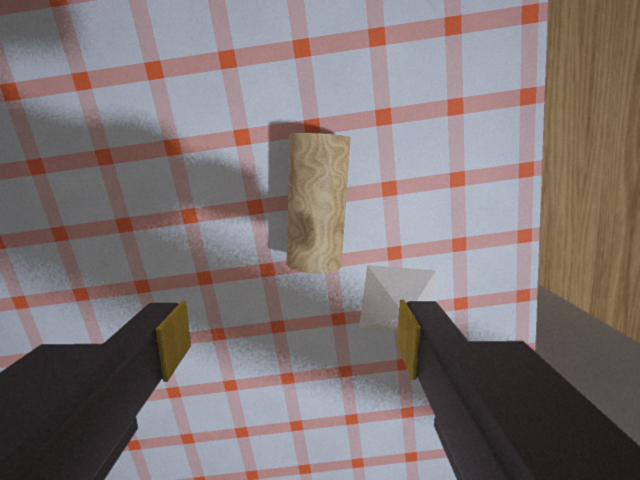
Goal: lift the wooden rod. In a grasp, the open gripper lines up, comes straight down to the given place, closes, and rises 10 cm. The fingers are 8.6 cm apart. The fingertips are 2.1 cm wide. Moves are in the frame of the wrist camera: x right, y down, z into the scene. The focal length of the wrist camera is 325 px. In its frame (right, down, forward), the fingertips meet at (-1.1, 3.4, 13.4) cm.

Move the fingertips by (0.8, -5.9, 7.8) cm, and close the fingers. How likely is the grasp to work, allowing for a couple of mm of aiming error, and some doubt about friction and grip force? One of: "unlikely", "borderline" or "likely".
borderline
